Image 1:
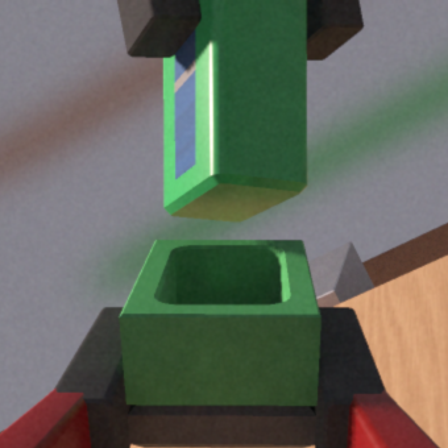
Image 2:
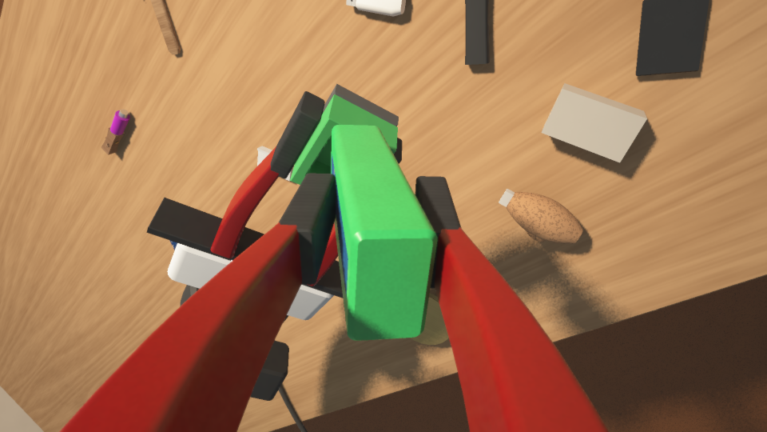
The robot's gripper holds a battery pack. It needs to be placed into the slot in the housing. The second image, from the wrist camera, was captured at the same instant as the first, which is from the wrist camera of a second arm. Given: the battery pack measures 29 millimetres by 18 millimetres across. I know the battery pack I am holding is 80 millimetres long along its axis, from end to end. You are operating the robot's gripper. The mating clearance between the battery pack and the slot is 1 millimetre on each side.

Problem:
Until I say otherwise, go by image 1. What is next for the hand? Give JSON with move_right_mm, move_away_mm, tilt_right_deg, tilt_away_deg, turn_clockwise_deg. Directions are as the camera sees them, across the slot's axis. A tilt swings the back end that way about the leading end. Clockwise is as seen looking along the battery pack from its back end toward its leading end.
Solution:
{"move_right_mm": -1.2, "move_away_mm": -13.6, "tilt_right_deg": 0, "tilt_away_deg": -26, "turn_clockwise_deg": 25}
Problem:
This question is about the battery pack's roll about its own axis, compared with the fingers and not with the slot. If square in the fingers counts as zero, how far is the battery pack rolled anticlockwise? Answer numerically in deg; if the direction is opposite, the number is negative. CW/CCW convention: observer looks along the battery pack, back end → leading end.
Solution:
-3
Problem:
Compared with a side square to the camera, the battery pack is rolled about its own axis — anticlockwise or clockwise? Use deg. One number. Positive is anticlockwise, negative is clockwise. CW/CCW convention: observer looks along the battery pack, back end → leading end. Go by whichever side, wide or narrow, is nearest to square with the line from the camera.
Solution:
24
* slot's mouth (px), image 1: (225, 271)
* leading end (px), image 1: (231, 205)
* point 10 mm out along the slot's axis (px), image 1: (224, 213)
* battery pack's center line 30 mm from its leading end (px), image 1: (230, 43)
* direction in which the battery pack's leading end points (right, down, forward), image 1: [0.00, 1.00, -0.02]
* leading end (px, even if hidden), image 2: (354, 161)
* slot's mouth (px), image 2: (340, 167)
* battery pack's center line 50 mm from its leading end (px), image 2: (372, 224)
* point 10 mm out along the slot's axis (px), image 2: (337, 184)
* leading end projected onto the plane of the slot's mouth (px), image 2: (357, 147)
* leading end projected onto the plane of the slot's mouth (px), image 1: (231, 248)
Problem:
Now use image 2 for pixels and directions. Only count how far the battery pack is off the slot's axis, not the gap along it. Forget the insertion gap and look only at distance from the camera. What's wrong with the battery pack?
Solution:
Too close to the camera.
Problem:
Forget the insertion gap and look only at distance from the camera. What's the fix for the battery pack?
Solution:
Move it away from the camera.
